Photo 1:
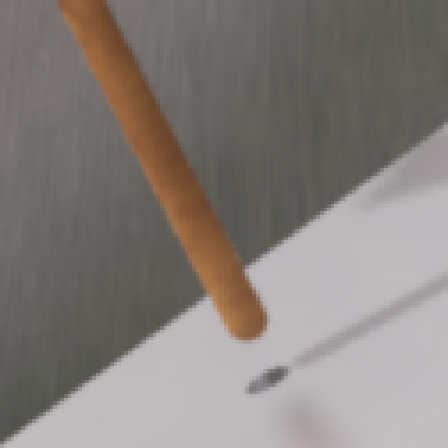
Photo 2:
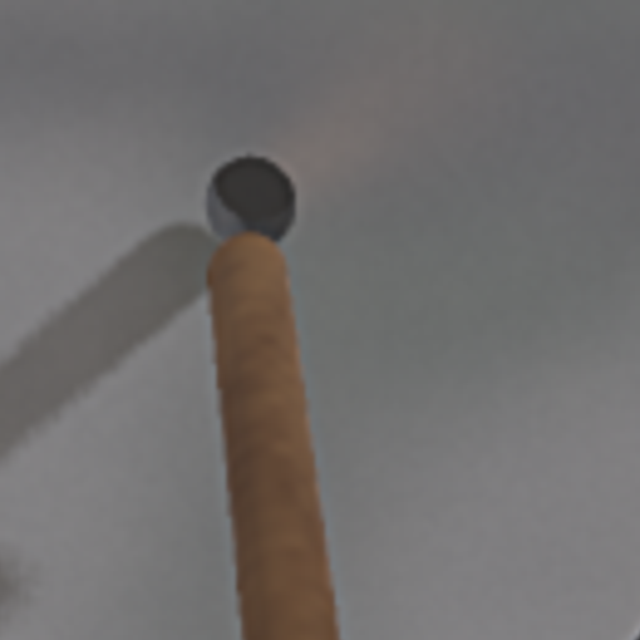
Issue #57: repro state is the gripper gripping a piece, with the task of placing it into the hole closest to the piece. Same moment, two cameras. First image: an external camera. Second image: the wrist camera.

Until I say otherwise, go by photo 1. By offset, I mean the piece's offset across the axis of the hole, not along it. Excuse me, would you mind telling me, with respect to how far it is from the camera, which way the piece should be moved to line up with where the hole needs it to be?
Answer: Nearer the camera

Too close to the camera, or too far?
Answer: Too far.

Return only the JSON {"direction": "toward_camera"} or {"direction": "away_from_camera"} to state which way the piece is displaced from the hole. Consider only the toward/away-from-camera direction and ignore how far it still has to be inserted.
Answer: {"direction": "away_from_camera"}

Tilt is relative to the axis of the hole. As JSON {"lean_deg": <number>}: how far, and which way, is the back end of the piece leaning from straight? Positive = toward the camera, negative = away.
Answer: {"lean_deg": -14.1}

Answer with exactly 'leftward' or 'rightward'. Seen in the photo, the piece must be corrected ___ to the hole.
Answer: leftward

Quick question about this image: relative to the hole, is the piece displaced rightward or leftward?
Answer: It's displaced rightward.

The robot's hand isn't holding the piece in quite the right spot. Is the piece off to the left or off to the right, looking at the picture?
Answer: It's off to the right.
